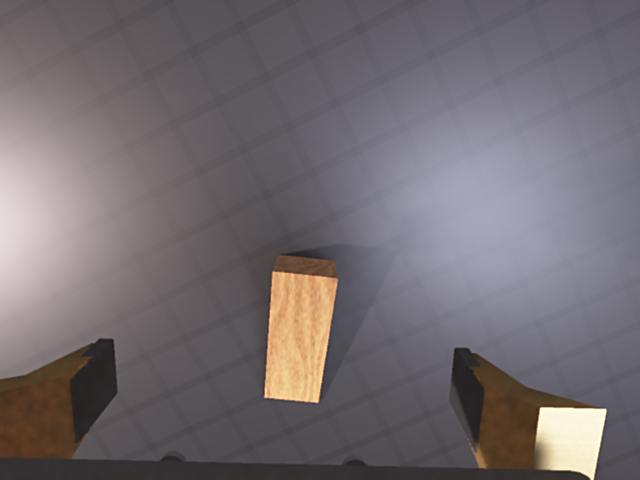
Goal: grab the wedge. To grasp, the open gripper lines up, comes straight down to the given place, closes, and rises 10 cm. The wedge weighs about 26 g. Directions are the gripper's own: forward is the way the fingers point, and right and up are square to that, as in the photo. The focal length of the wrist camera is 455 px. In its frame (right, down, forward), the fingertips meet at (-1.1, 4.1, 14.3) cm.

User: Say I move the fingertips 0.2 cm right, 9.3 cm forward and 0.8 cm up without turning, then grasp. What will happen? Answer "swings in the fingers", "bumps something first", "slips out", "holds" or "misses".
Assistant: holds
